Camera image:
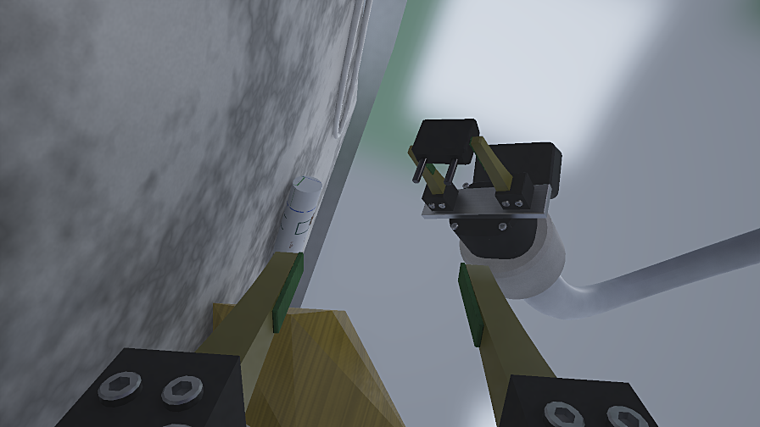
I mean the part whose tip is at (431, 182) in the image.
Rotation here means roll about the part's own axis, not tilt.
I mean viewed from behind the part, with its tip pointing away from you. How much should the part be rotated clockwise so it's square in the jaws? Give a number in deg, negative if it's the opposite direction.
10
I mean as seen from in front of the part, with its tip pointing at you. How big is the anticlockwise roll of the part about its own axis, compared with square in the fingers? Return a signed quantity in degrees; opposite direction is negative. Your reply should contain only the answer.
-10
